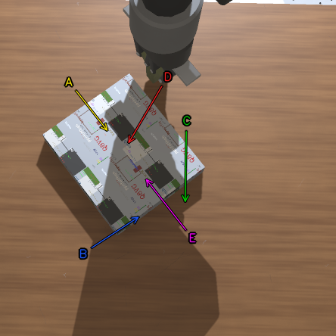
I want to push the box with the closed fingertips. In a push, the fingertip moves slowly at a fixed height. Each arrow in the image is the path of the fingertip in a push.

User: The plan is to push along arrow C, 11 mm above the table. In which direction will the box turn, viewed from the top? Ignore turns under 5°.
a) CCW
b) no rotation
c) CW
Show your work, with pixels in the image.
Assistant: The push goes from [186, 131] to [185, 201].
In the image, it goes mostly down.
The center of mass is at [123, 153].
The push's line passes right of the center of mass.
Pushing down, right of the center of mass, turns it clockwise.
Answer: c
